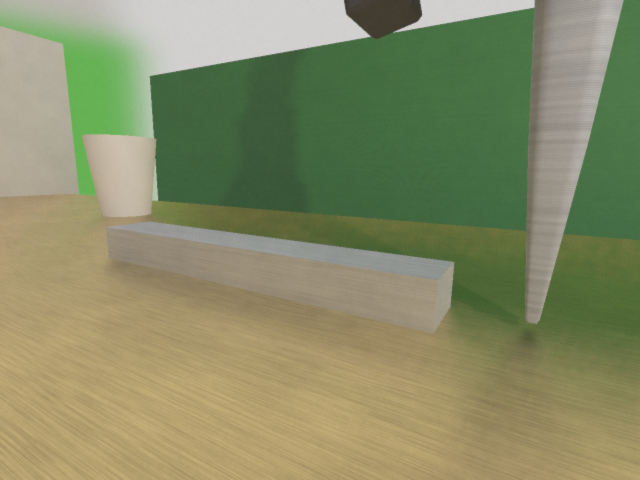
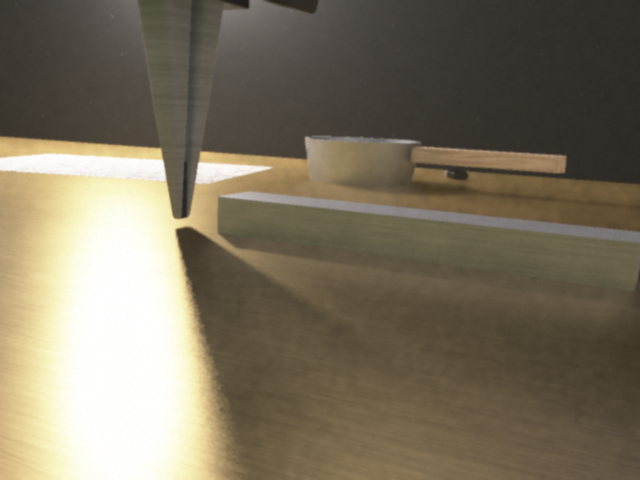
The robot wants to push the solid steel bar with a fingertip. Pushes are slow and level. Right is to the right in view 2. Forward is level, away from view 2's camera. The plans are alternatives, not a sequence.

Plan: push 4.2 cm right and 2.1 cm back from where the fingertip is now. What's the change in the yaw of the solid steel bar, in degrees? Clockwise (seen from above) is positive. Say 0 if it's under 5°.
0

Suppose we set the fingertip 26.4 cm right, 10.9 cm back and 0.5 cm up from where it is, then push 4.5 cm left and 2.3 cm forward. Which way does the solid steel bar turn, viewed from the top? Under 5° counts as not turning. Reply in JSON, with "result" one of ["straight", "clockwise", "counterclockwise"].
{"result": "straight"}

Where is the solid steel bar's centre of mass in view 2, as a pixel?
[409, 232]

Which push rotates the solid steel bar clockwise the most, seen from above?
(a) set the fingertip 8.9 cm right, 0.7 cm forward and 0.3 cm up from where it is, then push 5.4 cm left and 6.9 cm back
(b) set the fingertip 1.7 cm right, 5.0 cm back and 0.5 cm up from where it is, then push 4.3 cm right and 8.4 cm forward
(b)

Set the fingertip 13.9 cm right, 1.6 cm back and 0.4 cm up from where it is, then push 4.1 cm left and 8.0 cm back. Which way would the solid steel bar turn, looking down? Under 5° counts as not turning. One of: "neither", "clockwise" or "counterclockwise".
counterclockwise

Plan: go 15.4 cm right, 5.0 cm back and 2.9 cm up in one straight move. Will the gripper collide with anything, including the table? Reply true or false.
true
